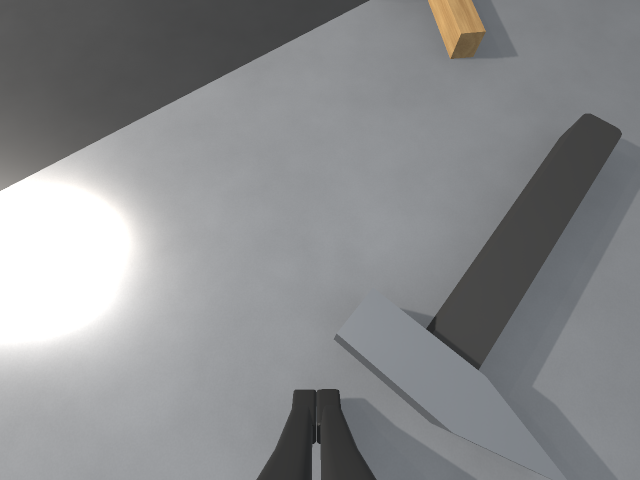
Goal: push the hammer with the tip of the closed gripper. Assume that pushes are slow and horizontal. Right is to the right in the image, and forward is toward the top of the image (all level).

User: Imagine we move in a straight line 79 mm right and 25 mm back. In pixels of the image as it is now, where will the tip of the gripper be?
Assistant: (511, 466)

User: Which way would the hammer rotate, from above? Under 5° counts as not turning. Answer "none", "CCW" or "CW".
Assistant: none

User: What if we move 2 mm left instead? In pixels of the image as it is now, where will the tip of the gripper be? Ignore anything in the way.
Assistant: (310, 398)
